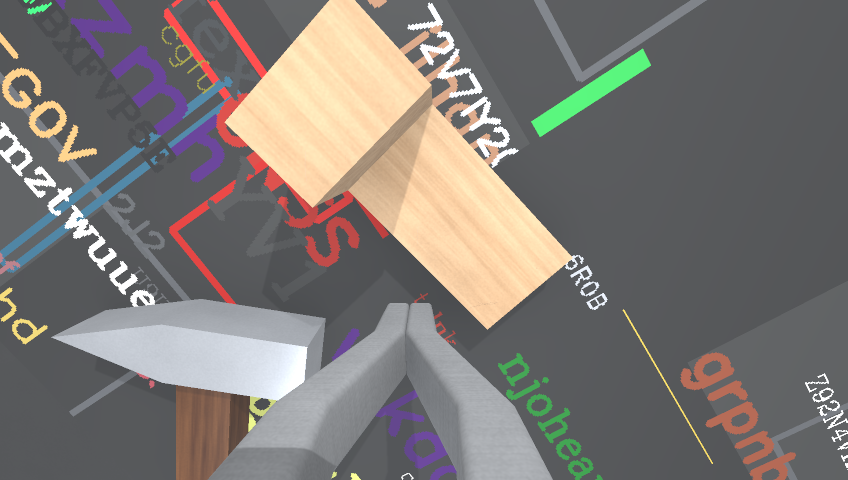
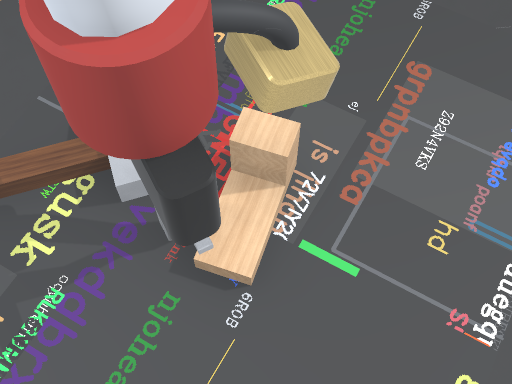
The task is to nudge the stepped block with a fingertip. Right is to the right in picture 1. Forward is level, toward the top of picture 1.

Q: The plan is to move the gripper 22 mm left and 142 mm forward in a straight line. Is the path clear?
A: No
